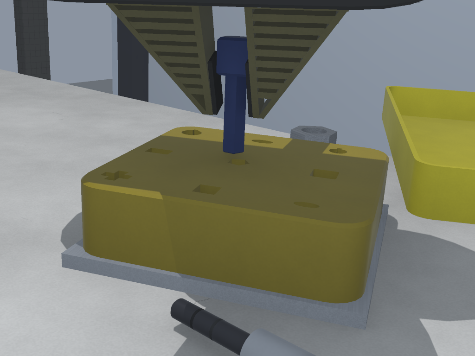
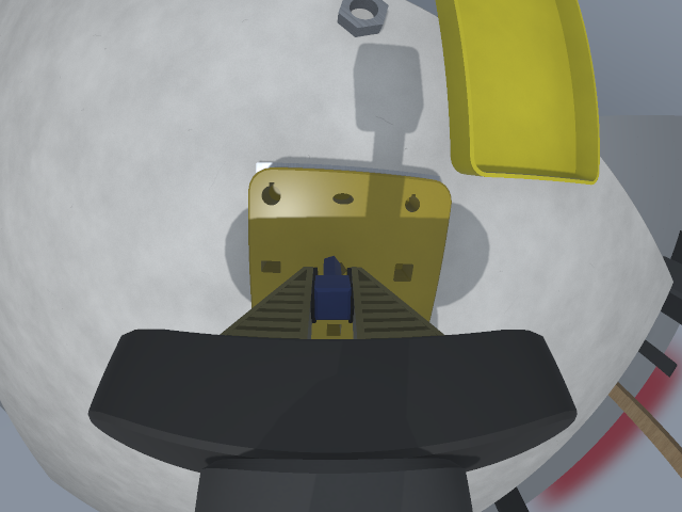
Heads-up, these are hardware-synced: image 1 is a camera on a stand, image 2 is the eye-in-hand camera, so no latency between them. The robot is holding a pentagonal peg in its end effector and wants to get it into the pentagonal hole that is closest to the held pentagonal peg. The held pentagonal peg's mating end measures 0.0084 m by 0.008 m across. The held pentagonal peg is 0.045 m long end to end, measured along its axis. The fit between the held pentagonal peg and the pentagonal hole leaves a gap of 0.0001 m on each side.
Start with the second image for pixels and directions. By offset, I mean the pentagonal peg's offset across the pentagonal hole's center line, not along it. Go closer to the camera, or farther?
Farther.
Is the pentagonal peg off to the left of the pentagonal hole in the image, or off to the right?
It's off to the left.
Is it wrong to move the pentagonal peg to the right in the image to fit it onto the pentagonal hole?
No
